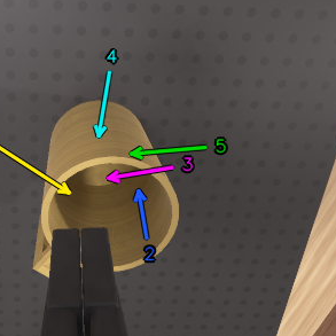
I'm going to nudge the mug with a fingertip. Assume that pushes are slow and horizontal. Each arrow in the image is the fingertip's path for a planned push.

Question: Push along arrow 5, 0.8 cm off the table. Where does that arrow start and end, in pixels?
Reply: From (205, 147) to (131, 153)

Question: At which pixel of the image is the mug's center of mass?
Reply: (96, 177)

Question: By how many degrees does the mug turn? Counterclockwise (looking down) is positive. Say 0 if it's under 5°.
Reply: 0
